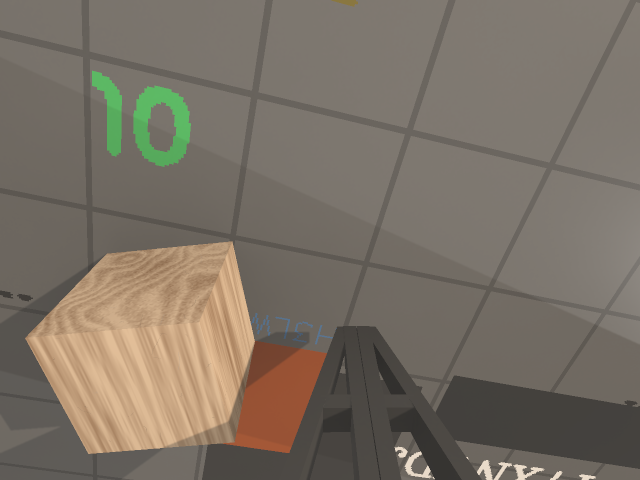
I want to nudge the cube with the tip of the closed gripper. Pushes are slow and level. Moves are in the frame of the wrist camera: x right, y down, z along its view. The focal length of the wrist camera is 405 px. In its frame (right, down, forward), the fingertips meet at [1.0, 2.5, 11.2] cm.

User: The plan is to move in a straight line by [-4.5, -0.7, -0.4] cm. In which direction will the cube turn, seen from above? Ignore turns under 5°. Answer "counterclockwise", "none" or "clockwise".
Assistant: counterclockwise

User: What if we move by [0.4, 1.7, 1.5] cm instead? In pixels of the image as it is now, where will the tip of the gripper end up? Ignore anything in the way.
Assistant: [363, 375]

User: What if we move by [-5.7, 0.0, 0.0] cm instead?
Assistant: [150, 332]

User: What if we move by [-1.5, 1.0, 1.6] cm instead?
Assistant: [302, 352]

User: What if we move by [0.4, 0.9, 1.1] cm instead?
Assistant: [364, 352]

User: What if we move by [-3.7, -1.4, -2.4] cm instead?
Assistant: [195, 290]

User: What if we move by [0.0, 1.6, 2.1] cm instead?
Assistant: [350, 365]
